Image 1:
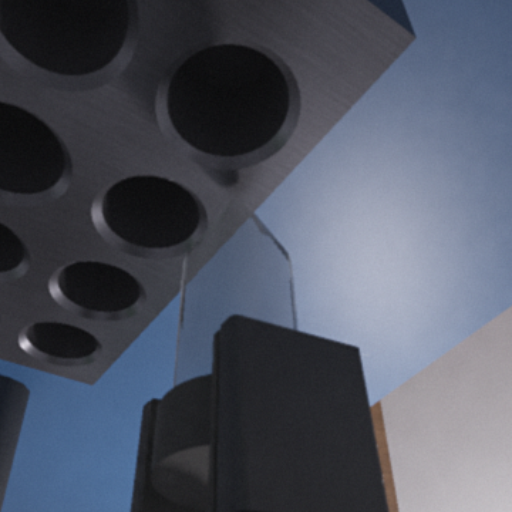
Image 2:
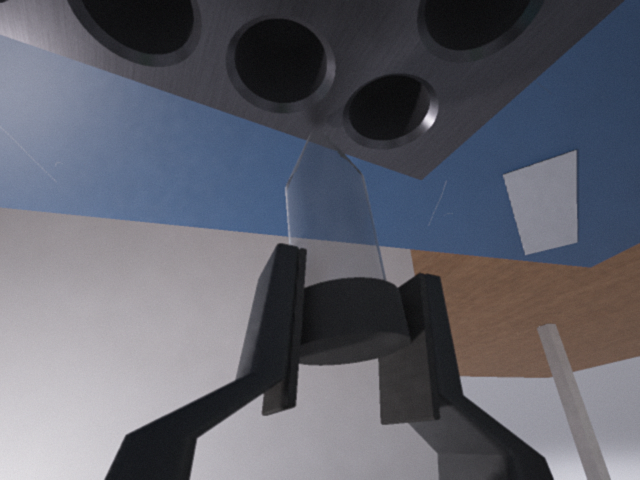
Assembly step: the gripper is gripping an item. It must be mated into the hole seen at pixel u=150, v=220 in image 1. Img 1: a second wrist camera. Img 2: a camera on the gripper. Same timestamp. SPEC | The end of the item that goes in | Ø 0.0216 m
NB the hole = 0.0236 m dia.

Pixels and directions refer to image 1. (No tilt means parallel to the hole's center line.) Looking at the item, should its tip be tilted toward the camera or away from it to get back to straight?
toward
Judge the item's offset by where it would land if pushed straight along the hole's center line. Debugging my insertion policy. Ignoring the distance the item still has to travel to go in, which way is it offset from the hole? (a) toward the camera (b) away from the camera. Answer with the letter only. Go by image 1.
a
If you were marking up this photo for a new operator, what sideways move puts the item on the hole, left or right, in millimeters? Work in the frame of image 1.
Left, 19.6 mm
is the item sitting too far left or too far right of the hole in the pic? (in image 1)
too far right
